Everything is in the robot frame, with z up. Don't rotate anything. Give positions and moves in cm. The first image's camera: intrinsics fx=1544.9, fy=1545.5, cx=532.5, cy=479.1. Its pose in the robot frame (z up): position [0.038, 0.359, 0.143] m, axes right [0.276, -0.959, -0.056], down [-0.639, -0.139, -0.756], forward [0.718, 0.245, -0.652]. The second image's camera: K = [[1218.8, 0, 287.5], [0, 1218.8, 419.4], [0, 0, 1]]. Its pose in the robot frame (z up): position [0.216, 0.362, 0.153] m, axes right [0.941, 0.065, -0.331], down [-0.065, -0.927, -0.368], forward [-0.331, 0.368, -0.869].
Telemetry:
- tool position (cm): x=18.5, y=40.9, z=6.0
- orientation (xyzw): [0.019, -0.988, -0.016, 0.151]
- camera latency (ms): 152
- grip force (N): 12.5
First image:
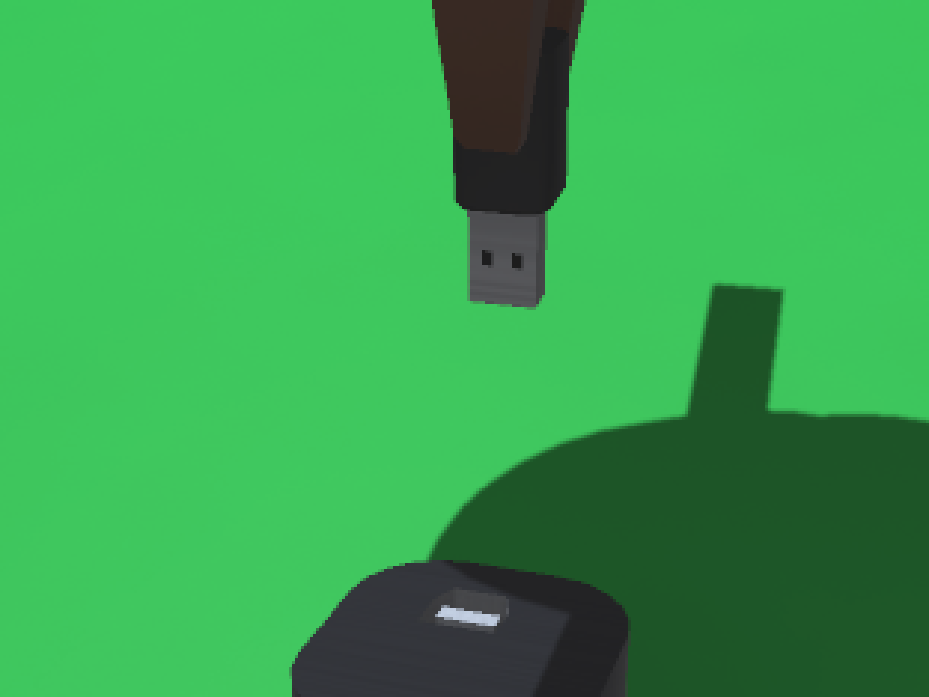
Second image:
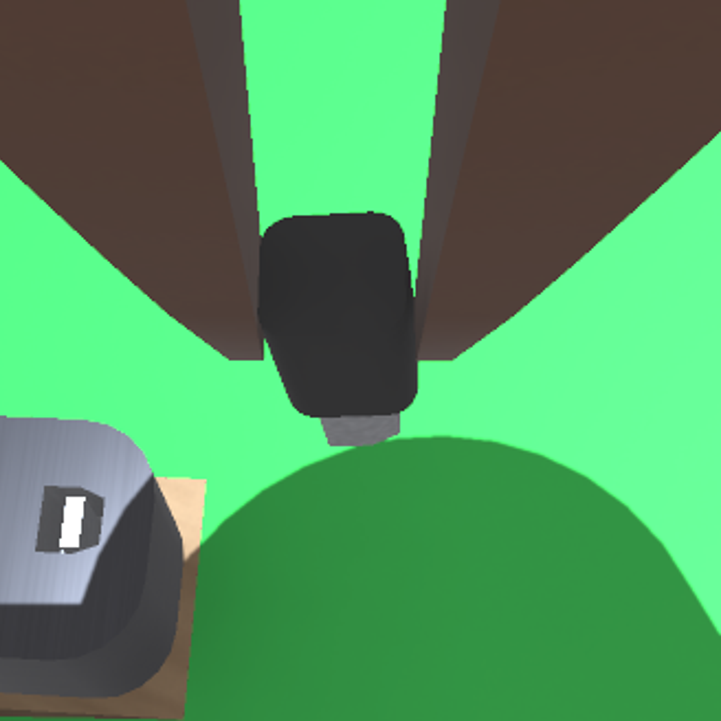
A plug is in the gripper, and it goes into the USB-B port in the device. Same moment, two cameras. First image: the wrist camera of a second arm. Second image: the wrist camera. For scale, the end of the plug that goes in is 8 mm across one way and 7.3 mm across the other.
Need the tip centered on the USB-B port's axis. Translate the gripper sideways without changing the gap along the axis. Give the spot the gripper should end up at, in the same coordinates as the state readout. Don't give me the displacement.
x=15.2, y=40.2, z=7.0
